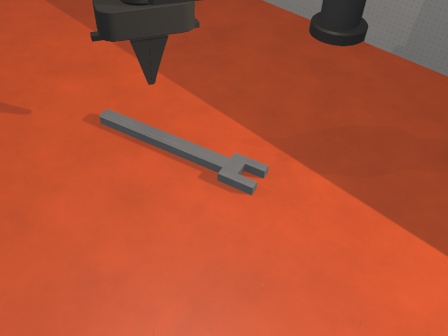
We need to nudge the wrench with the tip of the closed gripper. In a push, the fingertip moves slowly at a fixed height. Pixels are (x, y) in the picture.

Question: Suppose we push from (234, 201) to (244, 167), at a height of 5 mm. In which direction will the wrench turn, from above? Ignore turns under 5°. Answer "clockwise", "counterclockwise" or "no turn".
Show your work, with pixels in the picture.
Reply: In the picture, it goes mostly up.
The center of mass is at (182, 148).
The push's line passes right of the center of mass.
Pushing up, right of the center of mass, turns it counterclockwise.
Answer: counterclockwise
